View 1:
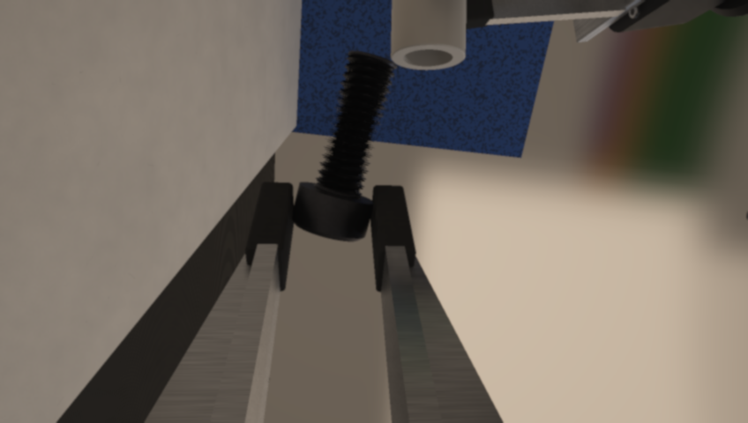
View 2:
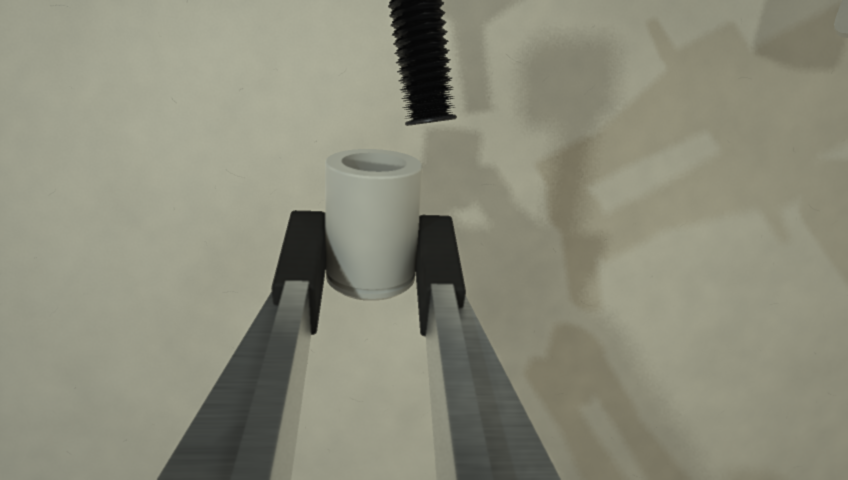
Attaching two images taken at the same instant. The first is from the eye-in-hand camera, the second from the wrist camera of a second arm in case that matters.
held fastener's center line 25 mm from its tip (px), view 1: (352, 138)
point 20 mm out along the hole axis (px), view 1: (426, 116)
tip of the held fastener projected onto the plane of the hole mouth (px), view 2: (429, 144)
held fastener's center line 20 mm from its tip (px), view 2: (422, 51)
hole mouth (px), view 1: (427, 58)
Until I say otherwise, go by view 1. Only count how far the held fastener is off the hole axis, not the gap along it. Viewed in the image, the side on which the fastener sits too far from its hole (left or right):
Left
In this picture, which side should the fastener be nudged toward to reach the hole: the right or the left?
It should be nudged toward the right.
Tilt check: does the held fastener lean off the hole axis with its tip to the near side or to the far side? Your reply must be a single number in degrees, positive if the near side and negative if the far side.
+9
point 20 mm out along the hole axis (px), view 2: (376, 82)
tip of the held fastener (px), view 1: (373, 58)
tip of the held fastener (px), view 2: (431, 122)
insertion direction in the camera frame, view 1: [0.02, -1.00, 0.02]
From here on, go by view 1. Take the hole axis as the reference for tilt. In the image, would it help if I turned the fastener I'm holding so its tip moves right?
No
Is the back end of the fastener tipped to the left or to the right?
left
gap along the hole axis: 6.6 mm
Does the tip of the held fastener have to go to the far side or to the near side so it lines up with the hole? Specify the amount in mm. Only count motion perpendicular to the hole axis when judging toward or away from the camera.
far side, 18.9 mm
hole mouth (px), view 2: (374, 161)
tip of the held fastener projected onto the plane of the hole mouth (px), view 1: (373, 37)
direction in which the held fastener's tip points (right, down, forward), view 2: [0.13, 0.97, 0.21]
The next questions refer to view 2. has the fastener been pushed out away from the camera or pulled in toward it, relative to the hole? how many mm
pushed out away from the camera, 21.1 mm
